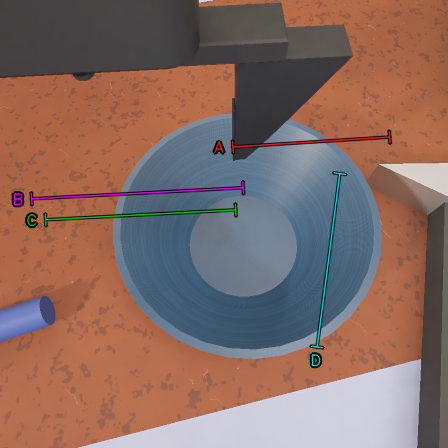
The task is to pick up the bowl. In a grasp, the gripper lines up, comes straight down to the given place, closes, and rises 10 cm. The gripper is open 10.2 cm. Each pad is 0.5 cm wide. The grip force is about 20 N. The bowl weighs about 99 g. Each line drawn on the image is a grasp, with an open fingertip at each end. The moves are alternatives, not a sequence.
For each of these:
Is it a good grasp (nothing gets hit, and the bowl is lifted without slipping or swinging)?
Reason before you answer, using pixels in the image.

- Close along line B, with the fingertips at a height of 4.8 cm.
Open fingertips: [31, 198] and [243, 187]
Way in: clear.
Between the pads: nothing. They close 0.6 cm short of it.
Answer: No.

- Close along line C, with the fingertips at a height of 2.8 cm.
Open fingertips: [45, 219] and [235, 209]
Way in: clear.
The fingers overlap it by 1.4 cm from their tips.
Width at the pads: 1.4 cm
Once gripped, the pads press on it about 25° from head-on.
Weight: about 99 g
Center of mass: [243, 233], 5.7 cm horizontally from the middle of where it's gripped
That's more twist than the pads can resist.
Answer: No.
